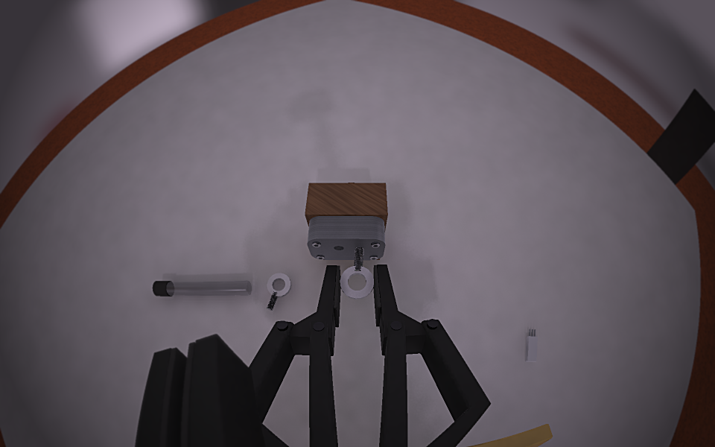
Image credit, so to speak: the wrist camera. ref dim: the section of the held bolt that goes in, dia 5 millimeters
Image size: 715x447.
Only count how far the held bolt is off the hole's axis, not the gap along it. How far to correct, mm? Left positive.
11 mm

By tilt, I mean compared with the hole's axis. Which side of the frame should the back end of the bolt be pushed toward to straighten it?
Right
